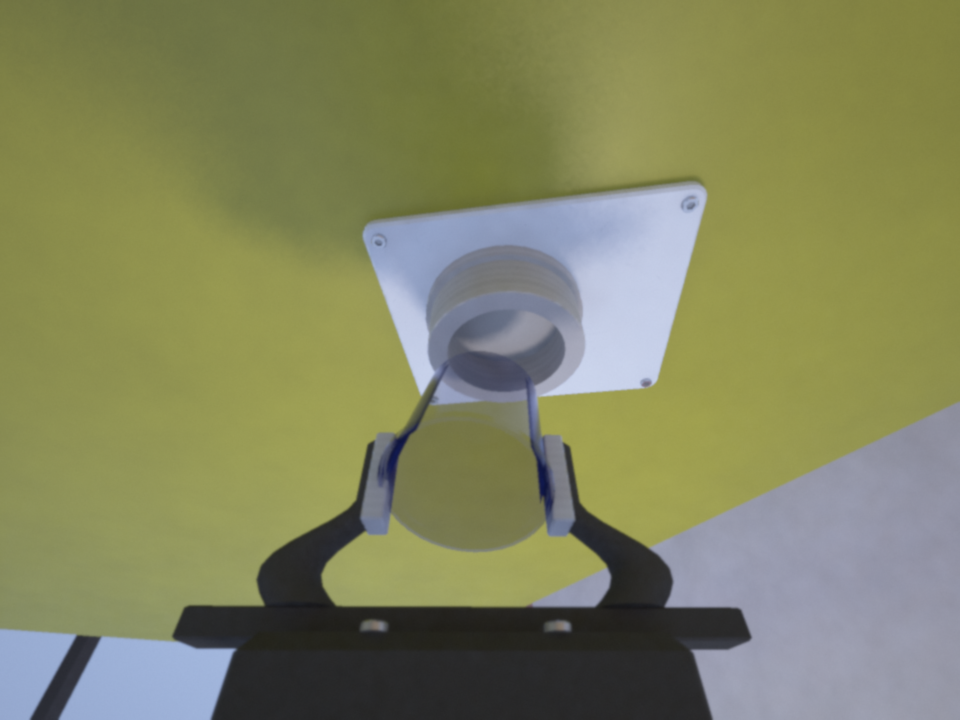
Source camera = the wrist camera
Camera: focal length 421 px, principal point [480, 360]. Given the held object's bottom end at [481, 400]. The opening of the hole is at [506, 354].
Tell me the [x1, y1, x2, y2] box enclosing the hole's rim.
[447, 309, 565, 392]
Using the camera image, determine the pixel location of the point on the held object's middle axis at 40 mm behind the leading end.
[464, 488]
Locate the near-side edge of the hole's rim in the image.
[505, 309]
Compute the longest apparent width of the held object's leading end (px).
110 px
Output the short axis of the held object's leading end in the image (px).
93 px
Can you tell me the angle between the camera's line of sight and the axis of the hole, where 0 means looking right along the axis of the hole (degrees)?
46 degrees
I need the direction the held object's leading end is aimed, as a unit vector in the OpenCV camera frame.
[0.11, -0.45, 0.89]
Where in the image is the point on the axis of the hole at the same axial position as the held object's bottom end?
[508, 394]
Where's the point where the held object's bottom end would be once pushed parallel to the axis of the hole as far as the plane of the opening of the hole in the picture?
[481, 361]
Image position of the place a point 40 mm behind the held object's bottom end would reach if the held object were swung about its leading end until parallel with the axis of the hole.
[482, 522]
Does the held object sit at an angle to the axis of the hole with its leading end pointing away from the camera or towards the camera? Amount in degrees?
away, 20 degrees
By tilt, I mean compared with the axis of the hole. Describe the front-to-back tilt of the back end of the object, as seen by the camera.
Leaning toward the camera
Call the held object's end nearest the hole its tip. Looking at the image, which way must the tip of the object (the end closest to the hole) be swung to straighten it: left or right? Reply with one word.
left
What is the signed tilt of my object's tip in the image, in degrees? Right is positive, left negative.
5°
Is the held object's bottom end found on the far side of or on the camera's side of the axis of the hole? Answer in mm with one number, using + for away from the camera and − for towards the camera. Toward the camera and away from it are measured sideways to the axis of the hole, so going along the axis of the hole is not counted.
2.6
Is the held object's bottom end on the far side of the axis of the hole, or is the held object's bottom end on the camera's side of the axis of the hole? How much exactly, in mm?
far side, 2.6 mm
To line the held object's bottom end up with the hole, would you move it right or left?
right
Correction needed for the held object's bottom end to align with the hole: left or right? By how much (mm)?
right, 8.7 mm
